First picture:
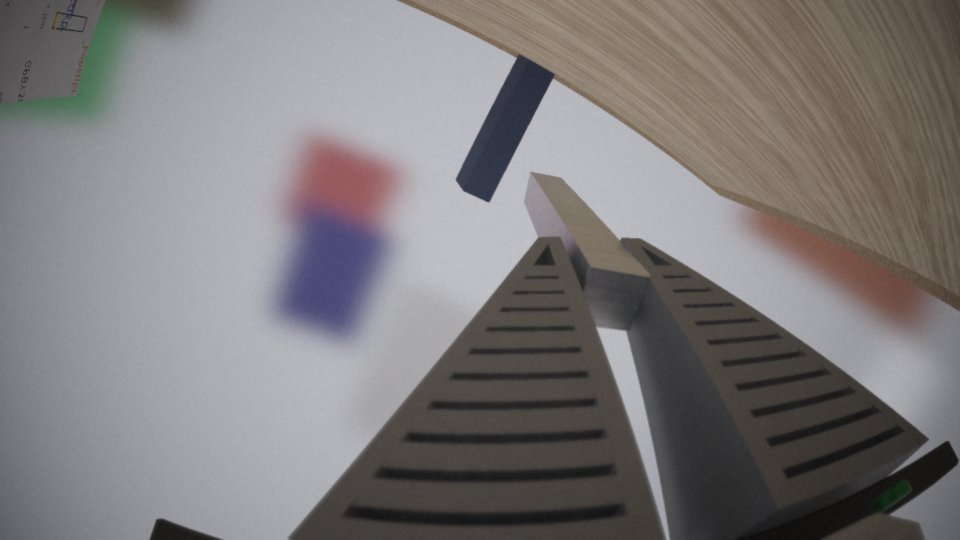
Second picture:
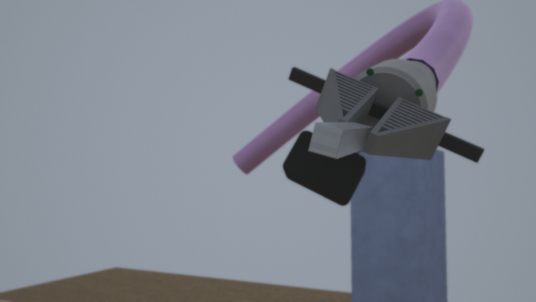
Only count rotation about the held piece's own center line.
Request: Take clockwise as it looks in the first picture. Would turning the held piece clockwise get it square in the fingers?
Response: No
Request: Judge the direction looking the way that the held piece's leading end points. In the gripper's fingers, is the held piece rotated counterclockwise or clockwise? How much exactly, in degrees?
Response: Clockwise, 10°
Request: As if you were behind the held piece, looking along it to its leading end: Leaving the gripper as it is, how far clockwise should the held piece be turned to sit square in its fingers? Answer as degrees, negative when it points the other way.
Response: -10
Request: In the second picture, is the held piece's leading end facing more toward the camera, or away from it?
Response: Toward
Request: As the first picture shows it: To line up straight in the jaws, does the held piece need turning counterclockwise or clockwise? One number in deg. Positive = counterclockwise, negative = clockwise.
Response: 10
